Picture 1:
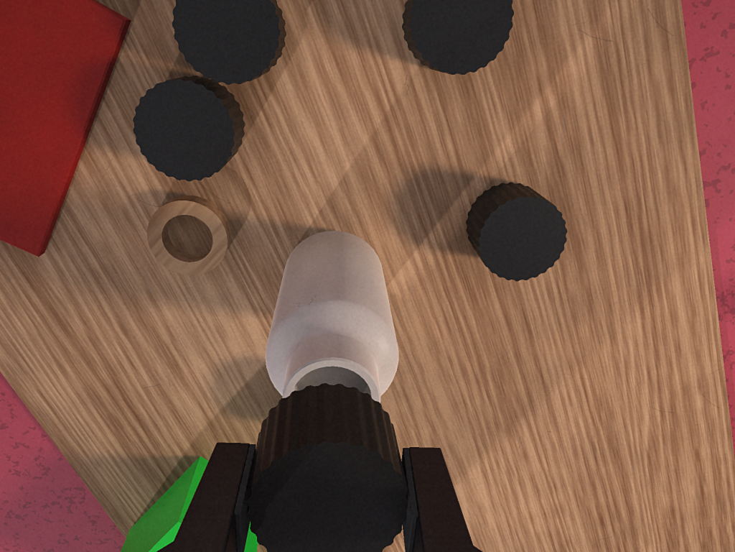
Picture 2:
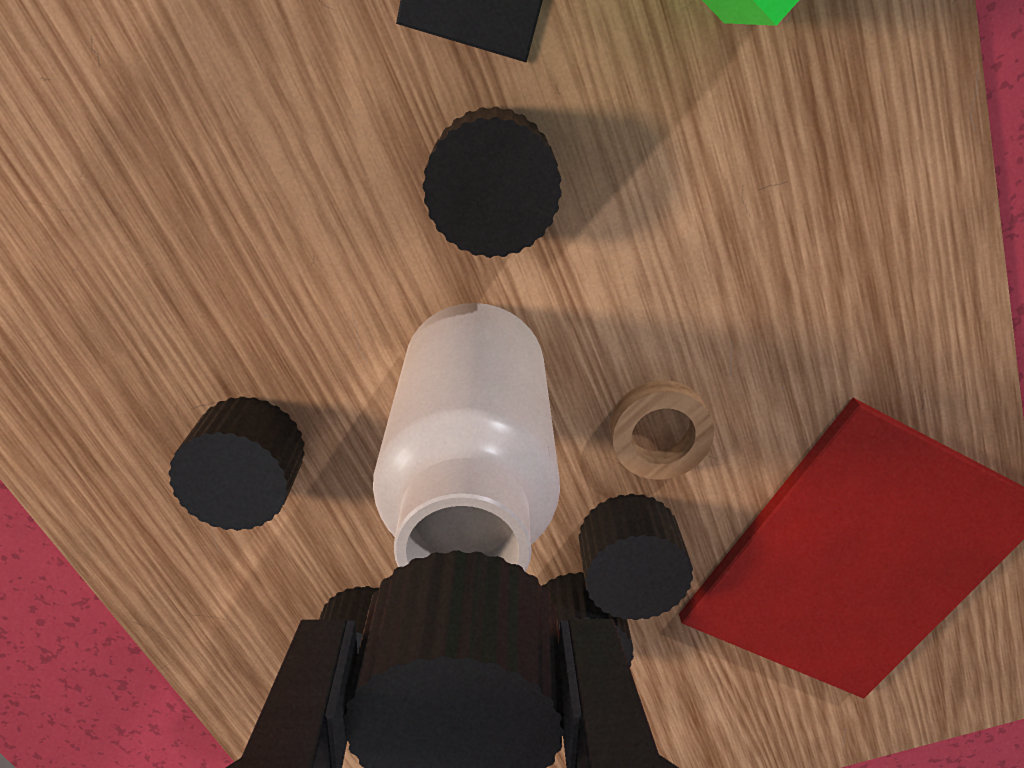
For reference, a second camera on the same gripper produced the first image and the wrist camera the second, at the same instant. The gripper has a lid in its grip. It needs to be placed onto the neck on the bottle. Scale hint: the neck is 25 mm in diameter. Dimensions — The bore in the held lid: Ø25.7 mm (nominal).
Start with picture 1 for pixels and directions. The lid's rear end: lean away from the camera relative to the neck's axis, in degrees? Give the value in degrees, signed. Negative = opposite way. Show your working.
If it were straight, the lid would be seen about 40° from end-on
It's seen about 37° from end-on
Its rear end leans 40 - 37 = 3° toward the camera, so its leading end points away from the camera
Final answer: -3
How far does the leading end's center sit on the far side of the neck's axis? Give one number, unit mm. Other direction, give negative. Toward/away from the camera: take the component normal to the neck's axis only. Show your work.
Picture 1: leading end at (327, 443), neck at (331, 401)
Picture 2: leading end at (463, 623), neck at (462, 552)
Let g be the gap along the axis, d the offset away from picture 1's camera, and s the offset to the right in picture 1
s ≈ -0.8 mm
In picture 1 it looks 9.2 mm out along the axis: 0.58 g + 0.81 d = 9.2
In picture 2 it looks 11.1 mm out along the axis: 0.62 g - 0.78 d + 0.05 s = 11.1
Solving: g = 17.0 mm, d = -0.8 mm
Final answer: -0.8
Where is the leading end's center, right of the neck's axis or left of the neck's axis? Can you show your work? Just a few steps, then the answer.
Leading end at (327, 443), neck at (331, 401)
Gap along the axis ≈ 16.9 mm
Pushed straight on, it lands at (328, 398)
Its miss has a component of 3.3 px left
Scale that way ≈ 3.96 px/mm
Offset = 3.3 / 3.96 = 0.8 mm
Final answer: Left
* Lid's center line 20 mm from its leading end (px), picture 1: (328, 508)
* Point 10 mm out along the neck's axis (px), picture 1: (331, 426)
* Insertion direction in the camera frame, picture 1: [-0.05, -0.39, 0.92]
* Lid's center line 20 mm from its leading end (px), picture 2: (453, 732)
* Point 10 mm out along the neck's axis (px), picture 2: (460, 590)
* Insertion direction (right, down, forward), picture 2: [-0.02, -0.44, 0.90]
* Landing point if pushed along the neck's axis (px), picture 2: (467, 556)
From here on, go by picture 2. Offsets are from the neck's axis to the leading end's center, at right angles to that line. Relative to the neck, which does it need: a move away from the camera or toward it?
toward
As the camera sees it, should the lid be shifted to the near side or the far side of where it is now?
the near side
